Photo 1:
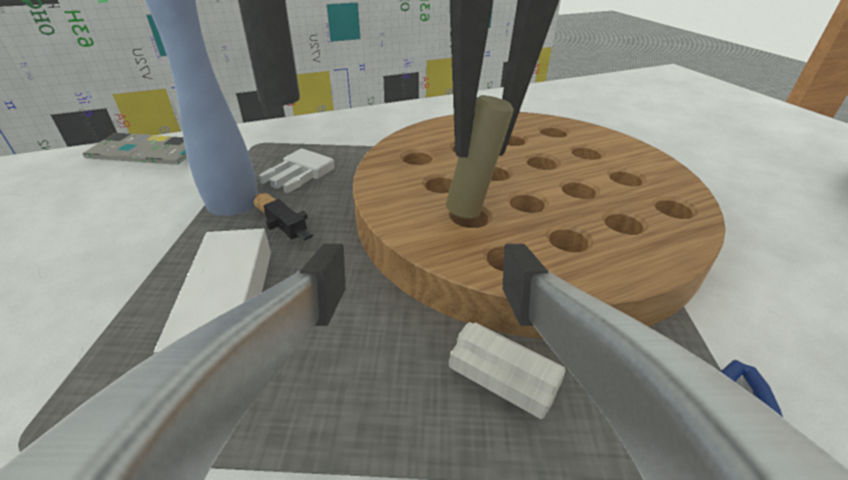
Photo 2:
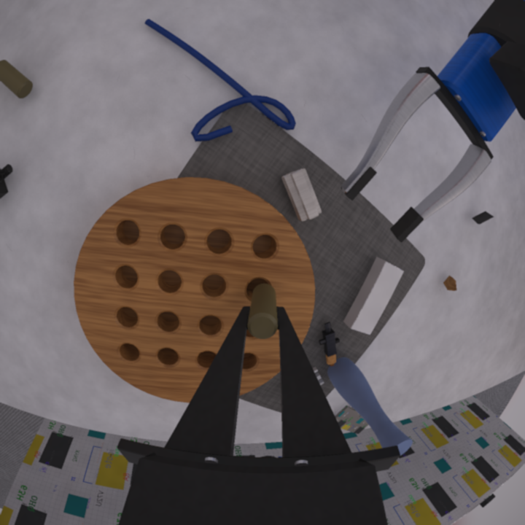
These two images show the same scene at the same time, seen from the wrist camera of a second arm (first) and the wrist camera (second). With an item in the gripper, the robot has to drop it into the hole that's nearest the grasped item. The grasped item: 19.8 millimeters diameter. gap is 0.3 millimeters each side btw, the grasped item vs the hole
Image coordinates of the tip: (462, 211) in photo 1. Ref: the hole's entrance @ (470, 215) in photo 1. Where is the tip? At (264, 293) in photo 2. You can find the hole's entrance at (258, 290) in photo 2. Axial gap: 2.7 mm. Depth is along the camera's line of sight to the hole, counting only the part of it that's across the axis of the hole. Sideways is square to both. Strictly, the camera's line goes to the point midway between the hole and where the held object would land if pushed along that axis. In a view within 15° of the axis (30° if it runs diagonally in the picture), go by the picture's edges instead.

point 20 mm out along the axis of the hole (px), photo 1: (473, 184)
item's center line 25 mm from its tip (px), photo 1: (474, 170)
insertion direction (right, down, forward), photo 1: [-0.01, 0.79, 0.62]
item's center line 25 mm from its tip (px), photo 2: (263, 305)
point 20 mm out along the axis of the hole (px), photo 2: (263, 299)
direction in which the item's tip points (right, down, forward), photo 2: [0.04, -0.24, 0.97]
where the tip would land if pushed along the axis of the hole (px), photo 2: (263, 292)
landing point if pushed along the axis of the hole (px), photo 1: (461, 215)
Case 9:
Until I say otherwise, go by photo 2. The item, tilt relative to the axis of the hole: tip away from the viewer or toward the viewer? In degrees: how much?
7° away
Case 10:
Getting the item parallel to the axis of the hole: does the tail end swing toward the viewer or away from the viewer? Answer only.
away
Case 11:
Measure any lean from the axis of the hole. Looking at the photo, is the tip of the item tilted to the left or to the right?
To the right.
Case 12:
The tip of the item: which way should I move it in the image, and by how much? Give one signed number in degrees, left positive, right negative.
11°
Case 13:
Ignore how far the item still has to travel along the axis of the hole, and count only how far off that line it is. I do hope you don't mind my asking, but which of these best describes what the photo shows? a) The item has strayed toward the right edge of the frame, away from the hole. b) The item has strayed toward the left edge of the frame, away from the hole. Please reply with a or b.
a
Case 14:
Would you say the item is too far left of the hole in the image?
No
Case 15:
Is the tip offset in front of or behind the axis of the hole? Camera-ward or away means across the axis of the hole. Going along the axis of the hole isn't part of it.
behind
